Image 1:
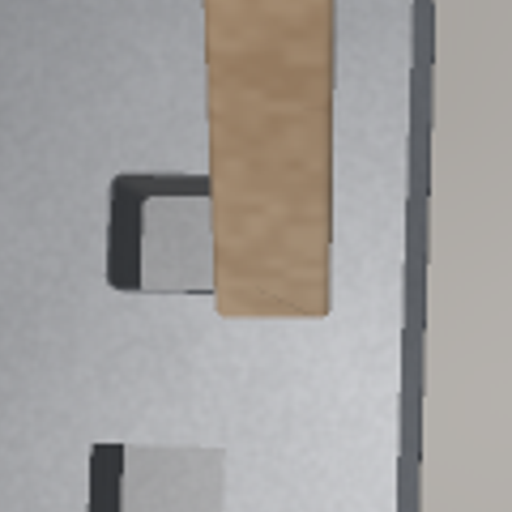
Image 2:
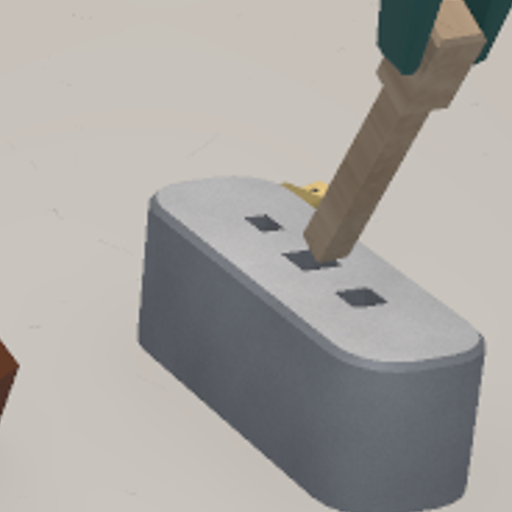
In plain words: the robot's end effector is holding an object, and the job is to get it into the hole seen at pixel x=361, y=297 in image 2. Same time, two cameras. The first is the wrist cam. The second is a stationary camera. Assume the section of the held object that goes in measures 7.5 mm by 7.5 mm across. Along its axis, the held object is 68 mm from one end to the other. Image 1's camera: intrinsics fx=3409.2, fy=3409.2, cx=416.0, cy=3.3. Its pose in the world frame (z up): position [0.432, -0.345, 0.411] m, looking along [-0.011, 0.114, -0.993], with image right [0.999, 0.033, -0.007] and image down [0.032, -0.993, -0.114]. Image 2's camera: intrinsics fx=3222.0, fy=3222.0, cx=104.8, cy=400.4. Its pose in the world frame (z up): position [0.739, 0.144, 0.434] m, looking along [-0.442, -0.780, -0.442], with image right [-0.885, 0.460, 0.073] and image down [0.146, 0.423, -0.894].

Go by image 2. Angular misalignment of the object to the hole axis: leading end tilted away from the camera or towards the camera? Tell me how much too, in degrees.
away, 26°

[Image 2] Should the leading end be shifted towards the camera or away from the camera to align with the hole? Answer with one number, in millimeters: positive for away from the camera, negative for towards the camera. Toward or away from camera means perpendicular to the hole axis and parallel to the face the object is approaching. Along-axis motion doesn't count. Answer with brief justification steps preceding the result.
Leading end at [324, 246], hole at [361, 297]
Gap along the axis ≈ 10.9 mm
Pushed straight in, it lands at [319, 297]
Its miss has a component of 4.4 px towards the camera
Scale that way ≈ 2.08 px/mm
Offset = 4.4 / 2.08 = 2.1 mm
Answer: 2.1

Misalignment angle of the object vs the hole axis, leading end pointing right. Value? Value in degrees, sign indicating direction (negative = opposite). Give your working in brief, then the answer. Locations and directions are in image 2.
Leading end at [324, 246]
50 mm back along its center line: [415, 82]
If it were straight, that would be at [352, 1]
The difference has a component of 71.9 px right
At about 5.43 px/mm, that's 71.9 / 5.43 = 13.2 mm
Its rear end leans asin(13.2 / 50) = 15° that way, so its leading end points left
Answer: -15

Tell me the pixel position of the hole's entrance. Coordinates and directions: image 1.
[166, 232]

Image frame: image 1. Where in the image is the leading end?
[273, 272]

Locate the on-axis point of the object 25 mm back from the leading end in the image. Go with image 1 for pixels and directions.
[271, 48]

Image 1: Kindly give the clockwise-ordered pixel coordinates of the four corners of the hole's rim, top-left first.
[112, 174], [225, 178], [221, 291], [107, 287]

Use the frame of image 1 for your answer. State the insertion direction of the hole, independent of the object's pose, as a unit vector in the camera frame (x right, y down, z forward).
[0.01, 0.11, 0.99]

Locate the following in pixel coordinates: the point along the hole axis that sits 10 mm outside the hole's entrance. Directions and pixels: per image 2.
[367, 250]

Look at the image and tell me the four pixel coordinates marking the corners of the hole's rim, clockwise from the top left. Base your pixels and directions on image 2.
[334, 292], [367, 287], [388, 302], [354, 308]

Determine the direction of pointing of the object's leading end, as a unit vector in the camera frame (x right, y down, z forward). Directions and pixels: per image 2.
[-0.28, 0.56, 0.78]

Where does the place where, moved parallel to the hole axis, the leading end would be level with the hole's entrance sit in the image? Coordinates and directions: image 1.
[281, 278]
